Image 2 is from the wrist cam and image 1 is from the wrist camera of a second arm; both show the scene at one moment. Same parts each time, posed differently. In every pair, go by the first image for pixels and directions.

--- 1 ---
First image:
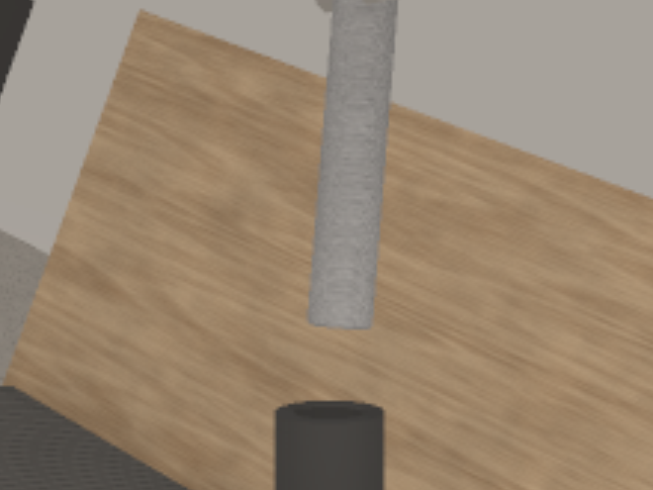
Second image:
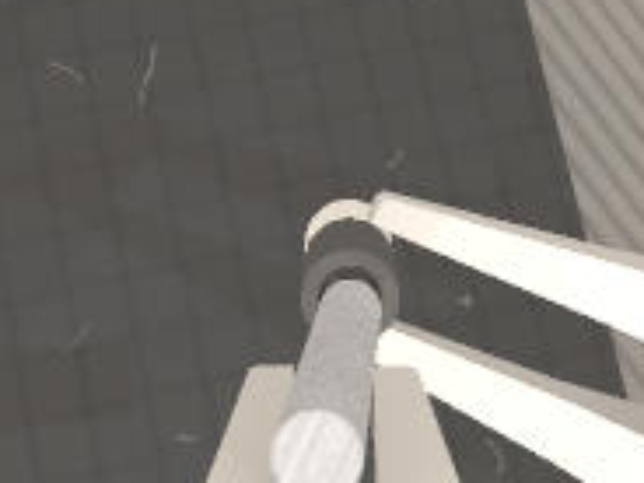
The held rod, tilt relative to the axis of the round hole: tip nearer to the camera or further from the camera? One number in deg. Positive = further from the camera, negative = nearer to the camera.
-5.3
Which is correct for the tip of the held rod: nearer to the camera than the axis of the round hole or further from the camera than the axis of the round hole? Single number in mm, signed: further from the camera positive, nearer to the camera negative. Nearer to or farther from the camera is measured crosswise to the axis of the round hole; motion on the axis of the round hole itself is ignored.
1
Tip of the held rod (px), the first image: (339, 327)
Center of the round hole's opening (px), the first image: (329, 411)
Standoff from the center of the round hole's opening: 11 mm

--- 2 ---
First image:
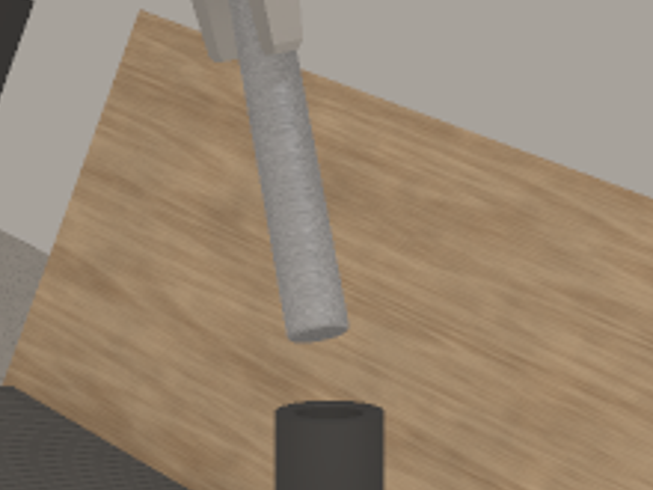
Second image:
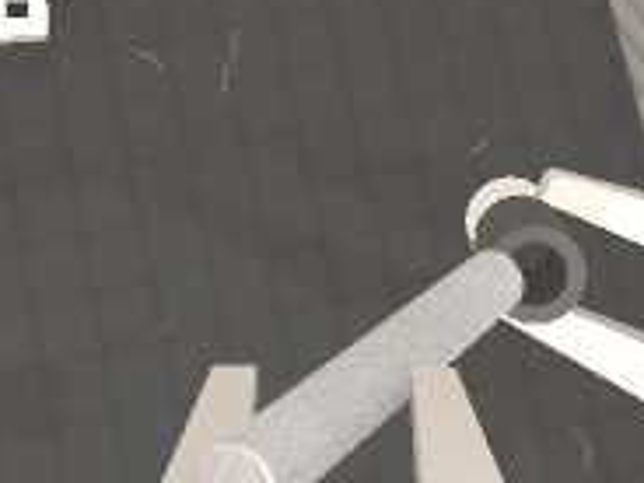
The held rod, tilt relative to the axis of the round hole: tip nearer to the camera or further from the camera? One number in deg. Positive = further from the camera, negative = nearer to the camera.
-22.0
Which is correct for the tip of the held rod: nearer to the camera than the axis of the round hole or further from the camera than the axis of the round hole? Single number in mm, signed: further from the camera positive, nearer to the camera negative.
7
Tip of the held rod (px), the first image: (318, 334)
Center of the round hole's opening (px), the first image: (329, 411)
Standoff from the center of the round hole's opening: 9 mm

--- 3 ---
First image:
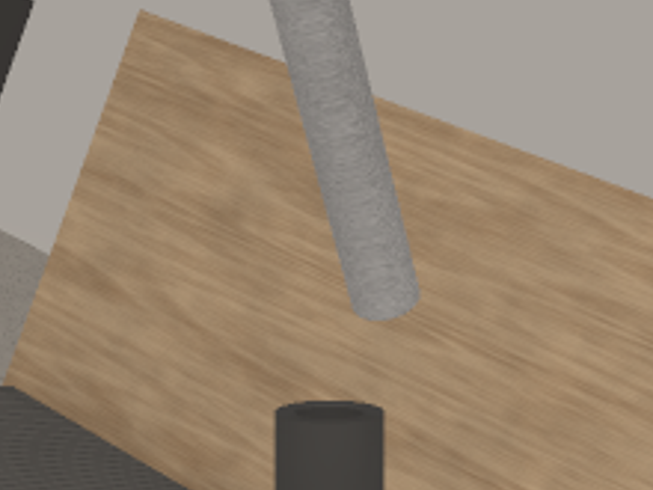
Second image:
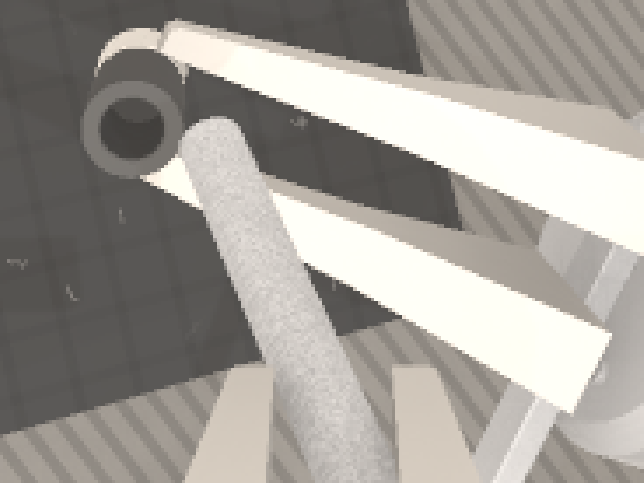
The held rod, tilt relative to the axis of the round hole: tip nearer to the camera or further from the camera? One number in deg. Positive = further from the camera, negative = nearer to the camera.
24.9
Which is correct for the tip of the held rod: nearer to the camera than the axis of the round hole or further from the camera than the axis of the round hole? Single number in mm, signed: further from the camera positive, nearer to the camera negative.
-9
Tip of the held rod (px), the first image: (386, 302)
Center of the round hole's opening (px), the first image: (329, 411)
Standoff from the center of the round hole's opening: 16 mm
